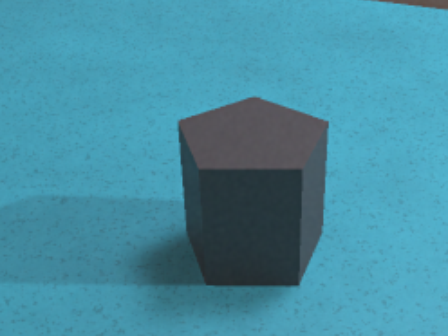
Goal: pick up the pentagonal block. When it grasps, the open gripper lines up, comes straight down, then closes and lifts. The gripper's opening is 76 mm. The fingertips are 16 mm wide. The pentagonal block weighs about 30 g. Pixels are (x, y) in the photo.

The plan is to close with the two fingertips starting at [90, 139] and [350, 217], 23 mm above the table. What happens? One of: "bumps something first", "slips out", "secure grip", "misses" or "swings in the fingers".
secure grip
